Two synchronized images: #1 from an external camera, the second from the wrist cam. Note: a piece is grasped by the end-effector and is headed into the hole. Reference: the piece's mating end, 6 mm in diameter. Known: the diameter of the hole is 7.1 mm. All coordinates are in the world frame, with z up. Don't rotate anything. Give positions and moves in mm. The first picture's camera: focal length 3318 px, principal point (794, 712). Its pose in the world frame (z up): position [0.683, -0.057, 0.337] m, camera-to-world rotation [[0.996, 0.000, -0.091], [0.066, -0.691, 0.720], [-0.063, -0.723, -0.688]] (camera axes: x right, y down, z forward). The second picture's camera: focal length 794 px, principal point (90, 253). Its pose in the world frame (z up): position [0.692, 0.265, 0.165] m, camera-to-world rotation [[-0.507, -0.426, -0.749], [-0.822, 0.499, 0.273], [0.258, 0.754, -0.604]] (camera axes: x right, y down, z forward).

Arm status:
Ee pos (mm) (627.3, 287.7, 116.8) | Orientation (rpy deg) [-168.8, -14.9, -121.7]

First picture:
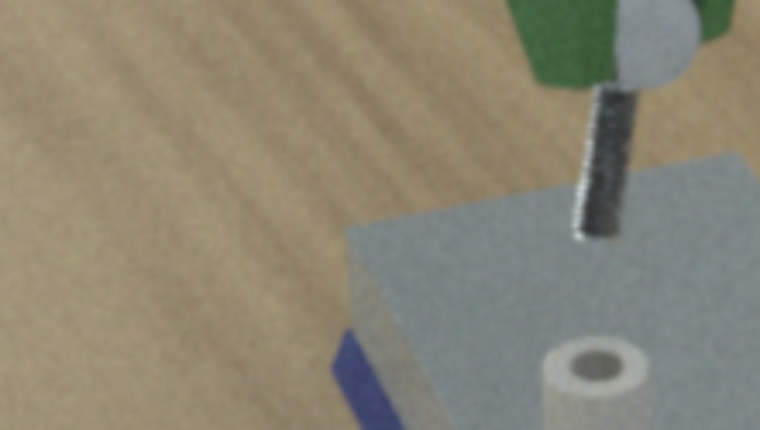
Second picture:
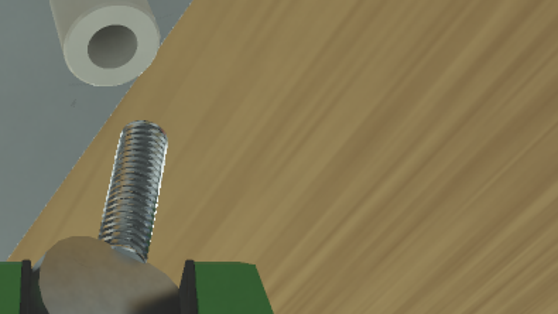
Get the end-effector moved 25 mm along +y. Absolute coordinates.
(627.3, 312.7, 116.8)
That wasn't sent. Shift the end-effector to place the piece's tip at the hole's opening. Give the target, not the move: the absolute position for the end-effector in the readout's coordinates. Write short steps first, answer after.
Now at (627.3, 287.7, 116.8)
Move by (-1.8, -0.7, -19.6)
x: 627.3 - 1.8 = 625.5
y: 287.7 - 0.7 = 287.0
z: 116.8 - 19.6 = 97.2
Answer: (625.5, 287.0, 97.2)
